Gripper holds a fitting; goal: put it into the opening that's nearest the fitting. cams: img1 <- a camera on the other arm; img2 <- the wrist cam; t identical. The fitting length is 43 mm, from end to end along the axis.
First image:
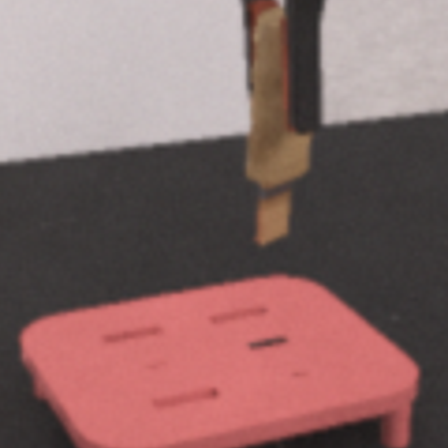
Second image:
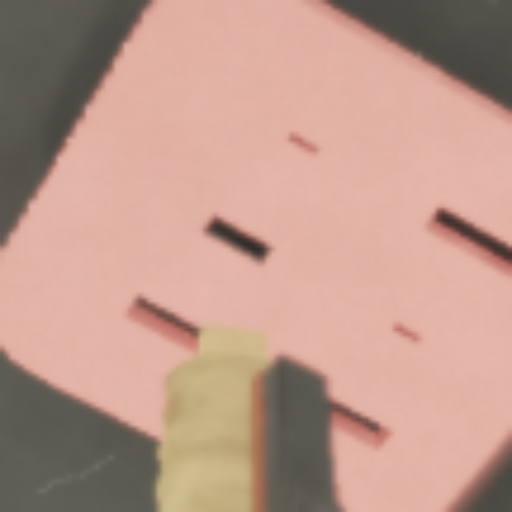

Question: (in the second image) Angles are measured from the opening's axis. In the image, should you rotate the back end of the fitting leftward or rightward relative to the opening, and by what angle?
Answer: Leftward, 3°
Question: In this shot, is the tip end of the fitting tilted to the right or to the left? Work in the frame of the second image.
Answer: It's tilted to the left.
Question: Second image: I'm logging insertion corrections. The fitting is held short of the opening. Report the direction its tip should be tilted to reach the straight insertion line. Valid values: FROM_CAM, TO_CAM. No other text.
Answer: TO_CAM
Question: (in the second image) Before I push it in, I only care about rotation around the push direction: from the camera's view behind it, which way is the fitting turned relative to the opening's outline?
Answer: Counterclockwise
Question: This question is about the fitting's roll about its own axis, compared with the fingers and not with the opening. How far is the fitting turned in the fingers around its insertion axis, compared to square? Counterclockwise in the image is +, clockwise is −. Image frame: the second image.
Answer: 20°
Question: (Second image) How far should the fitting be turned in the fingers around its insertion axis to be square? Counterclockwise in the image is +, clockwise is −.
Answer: -20°
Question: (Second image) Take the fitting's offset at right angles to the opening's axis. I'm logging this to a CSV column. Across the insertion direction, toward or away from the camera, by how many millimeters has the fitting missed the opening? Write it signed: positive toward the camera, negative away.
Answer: 1.3
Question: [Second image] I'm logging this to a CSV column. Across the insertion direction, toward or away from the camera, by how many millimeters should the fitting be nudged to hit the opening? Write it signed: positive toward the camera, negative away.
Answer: -1.3
